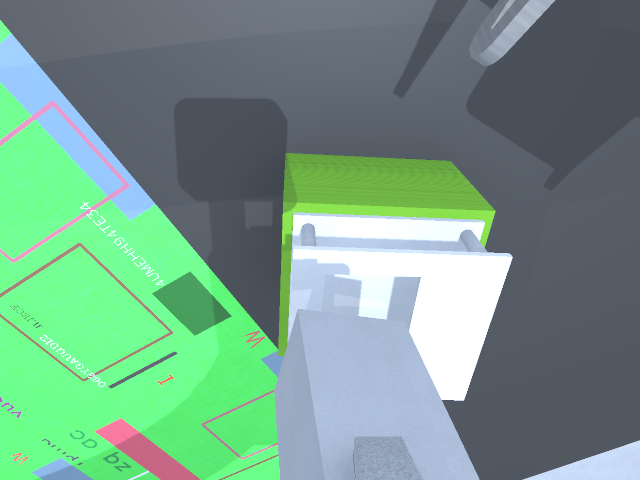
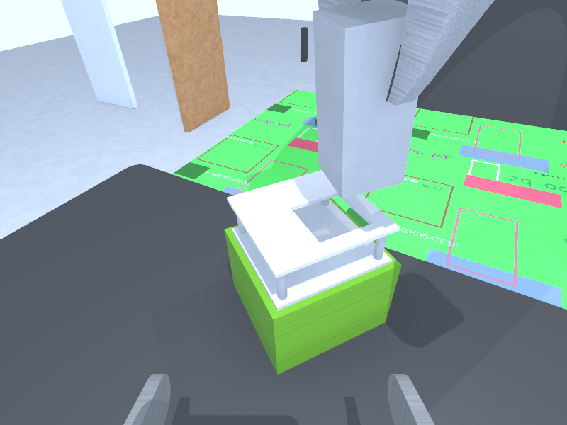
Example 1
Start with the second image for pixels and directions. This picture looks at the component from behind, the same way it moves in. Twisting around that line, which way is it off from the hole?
Clockwise.
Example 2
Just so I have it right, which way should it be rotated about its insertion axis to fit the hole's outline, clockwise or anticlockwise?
Anticlockwise
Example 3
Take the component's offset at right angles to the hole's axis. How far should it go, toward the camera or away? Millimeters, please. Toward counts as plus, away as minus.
+4.9 mm
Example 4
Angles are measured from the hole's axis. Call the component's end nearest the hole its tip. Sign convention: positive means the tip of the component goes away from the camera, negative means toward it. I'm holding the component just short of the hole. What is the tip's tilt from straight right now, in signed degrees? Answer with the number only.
4
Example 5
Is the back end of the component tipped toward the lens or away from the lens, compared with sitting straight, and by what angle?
Toward the lens, 4°
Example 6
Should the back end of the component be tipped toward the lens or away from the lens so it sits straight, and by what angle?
Away from the lens, 4°
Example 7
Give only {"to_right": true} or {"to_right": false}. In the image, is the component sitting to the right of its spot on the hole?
{"to_right": true}
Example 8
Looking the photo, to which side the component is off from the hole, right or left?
Right
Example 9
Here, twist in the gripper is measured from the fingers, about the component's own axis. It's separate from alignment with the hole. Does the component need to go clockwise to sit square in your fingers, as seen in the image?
No
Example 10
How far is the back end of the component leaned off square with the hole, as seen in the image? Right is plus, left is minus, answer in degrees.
-4°
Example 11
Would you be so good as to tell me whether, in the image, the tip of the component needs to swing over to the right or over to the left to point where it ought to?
It needs to swing 4° over to the left.
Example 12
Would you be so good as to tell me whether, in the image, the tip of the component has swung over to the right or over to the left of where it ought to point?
It has swung 4° over to the right.
